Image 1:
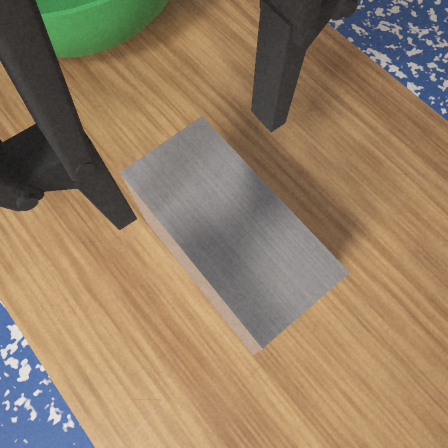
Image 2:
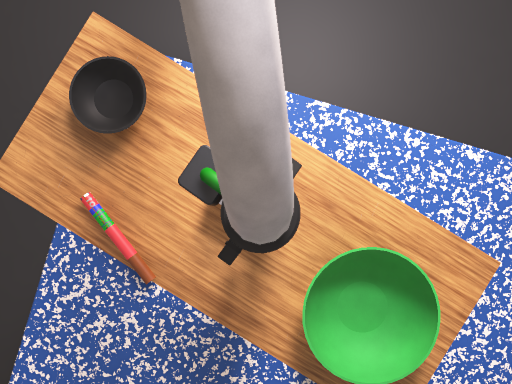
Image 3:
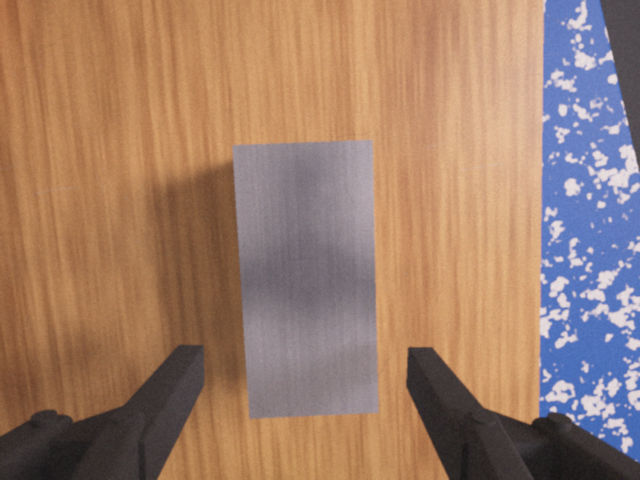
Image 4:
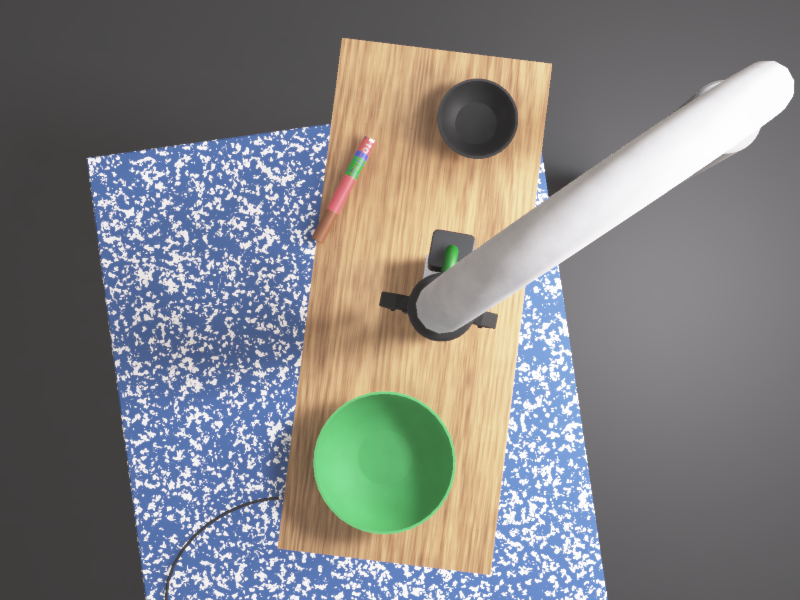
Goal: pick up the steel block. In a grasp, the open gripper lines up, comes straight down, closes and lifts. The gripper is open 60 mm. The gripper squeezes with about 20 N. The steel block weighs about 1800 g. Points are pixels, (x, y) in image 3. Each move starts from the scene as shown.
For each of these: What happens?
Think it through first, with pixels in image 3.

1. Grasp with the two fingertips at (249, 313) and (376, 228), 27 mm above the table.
Way in: a finger hits the steel block at (247, 357).
Answer: A finger hits the steel block on the way in.

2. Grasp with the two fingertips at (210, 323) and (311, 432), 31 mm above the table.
Way in: clear.
The fingers overlap it by 28 mm from their tips.
They meet a corner or a slope.
That's too steep for friction to hold.
Answer: It slips out as the fingers close.
